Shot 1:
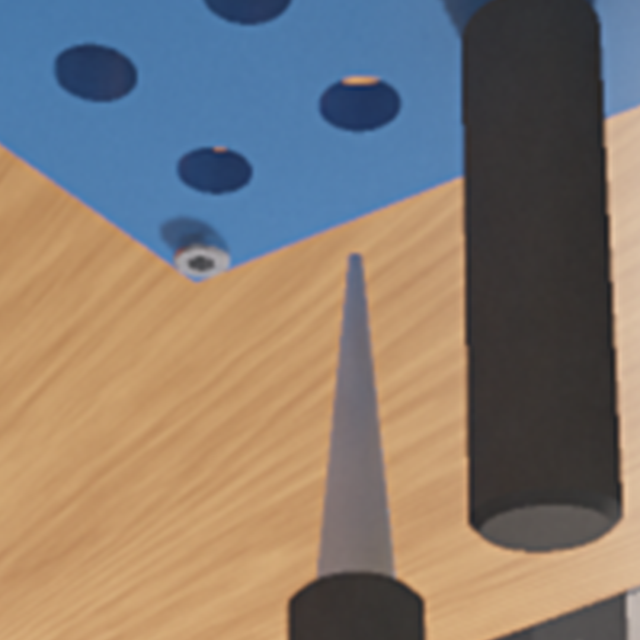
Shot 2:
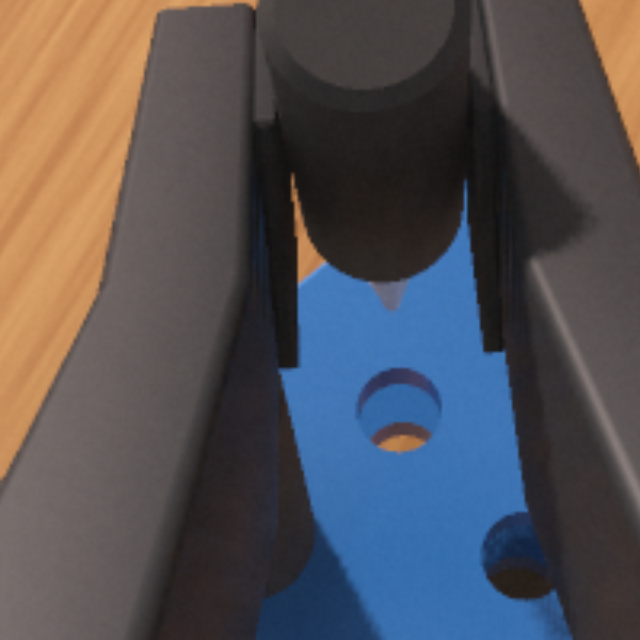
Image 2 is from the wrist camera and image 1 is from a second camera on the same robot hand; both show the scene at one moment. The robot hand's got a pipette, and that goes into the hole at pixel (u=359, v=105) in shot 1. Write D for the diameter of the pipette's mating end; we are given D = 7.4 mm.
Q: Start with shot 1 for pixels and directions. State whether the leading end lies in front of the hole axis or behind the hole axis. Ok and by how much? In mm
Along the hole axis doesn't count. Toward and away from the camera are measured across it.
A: 6.4 mm behind
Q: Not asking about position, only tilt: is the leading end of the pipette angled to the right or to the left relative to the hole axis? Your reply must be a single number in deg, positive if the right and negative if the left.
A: -0.6
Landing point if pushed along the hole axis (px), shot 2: (394, 342)
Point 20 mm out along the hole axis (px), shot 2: (395, 348)
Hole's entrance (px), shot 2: (399, 409)
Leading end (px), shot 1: (355, 257)
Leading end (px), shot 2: (391, 303)
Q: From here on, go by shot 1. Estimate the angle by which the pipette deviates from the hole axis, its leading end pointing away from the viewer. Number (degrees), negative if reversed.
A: 5.8
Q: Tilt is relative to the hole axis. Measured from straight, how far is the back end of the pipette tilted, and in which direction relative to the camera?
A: 5.8°, toward the camera
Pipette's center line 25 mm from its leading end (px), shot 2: (385, 239)
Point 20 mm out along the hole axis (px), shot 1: (358, 291)
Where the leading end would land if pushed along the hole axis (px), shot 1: (356, 148)
